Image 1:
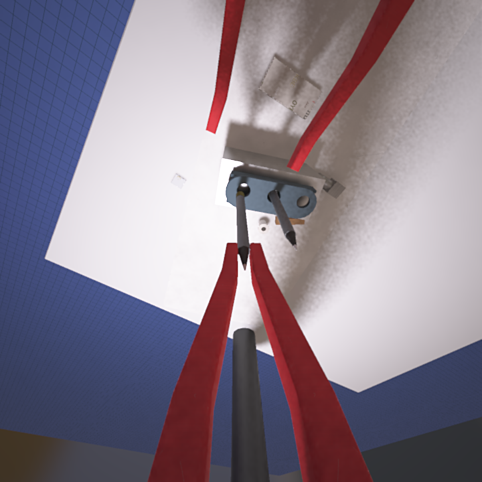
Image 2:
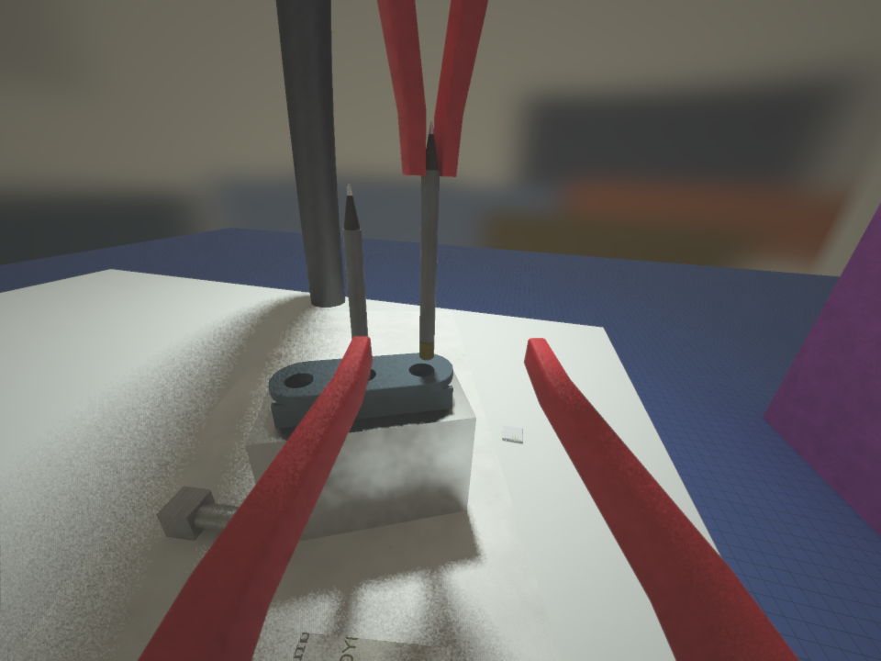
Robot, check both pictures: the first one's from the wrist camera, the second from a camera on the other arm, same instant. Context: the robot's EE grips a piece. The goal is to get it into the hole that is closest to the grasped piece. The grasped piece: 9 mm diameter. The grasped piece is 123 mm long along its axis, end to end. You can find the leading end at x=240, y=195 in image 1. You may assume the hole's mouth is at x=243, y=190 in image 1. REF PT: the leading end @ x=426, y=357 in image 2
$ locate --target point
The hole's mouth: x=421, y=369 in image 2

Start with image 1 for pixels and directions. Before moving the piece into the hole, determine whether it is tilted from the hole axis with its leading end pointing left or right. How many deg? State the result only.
0°
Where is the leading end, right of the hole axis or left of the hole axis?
Left
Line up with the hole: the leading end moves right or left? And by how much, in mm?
Right, 4 mm
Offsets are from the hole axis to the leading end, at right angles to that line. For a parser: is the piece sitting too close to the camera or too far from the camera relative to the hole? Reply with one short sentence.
It is too far from the camera.
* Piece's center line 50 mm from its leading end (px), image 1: x=241, y=215
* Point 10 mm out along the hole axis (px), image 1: x=244, y=194
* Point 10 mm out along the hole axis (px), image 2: x=421, y=355
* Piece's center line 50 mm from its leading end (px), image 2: x=428, y=277
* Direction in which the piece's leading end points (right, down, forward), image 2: [-0.04, 0.91, 0.42]
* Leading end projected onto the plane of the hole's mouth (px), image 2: x=426, y=366
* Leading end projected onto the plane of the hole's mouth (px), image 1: x=239, y=192
